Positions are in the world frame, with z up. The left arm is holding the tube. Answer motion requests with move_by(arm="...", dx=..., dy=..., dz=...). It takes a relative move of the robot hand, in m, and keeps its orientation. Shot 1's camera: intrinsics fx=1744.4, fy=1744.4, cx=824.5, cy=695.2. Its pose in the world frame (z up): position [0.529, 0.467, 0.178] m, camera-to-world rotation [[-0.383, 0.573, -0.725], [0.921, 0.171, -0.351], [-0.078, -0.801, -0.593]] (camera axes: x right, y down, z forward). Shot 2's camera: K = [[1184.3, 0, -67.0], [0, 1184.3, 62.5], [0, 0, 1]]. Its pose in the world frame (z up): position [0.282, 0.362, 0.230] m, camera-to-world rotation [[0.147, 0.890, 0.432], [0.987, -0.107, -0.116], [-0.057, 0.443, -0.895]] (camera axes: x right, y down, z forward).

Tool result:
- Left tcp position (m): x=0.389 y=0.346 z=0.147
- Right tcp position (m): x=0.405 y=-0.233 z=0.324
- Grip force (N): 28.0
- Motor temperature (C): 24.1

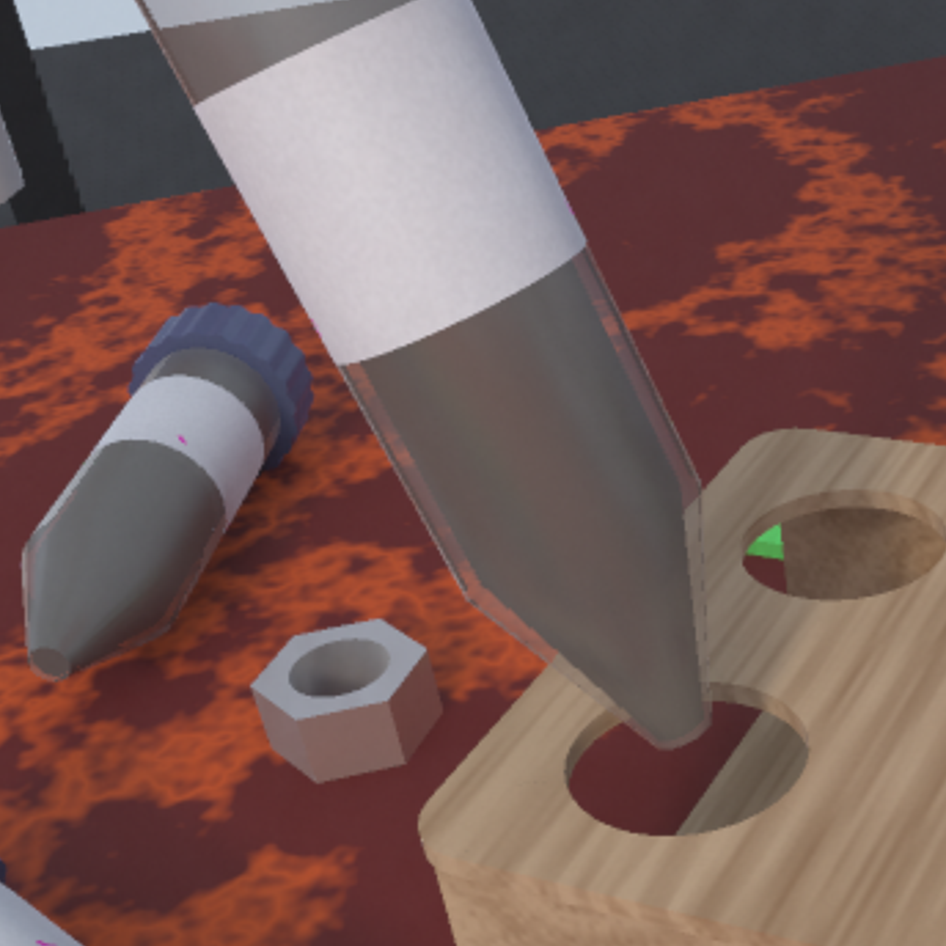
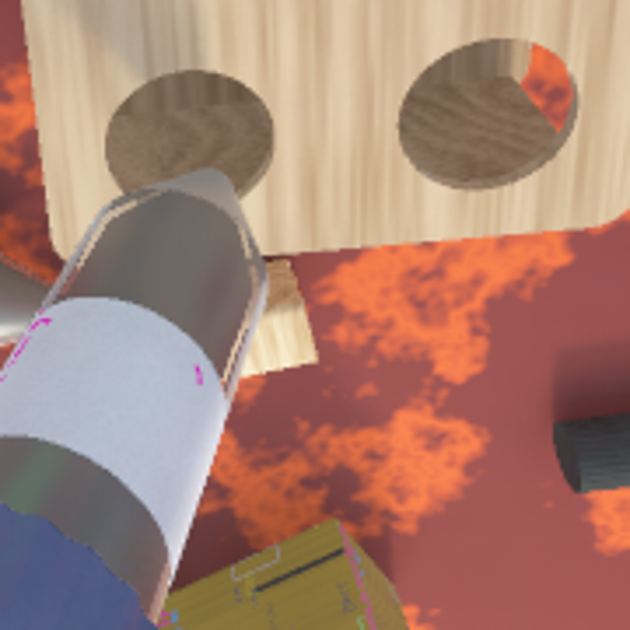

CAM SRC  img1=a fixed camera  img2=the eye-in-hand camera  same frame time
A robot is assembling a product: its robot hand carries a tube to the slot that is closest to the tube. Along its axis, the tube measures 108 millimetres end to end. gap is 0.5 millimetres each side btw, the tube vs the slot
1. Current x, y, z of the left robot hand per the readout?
x=0.389 y=0.346 z=0.147
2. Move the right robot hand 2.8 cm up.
move_by(arm="right", dx=0.000, dy=0.000, dz=0.028)
